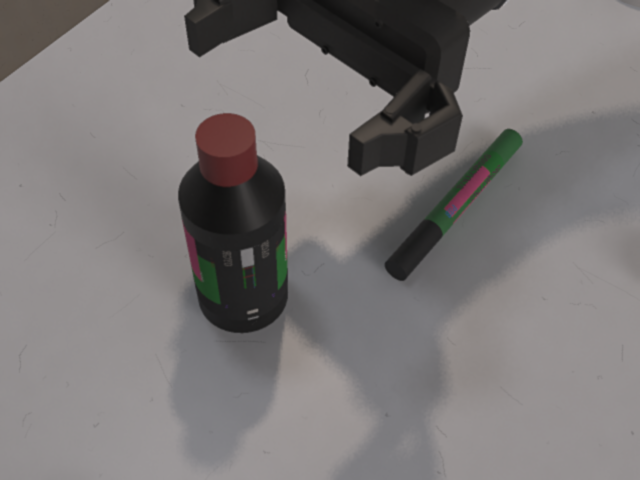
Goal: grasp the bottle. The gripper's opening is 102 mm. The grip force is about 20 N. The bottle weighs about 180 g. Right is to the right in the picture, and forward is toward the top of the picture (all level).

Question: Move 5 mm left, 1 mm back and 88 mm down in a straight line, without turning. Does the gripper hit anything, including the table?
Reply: No.
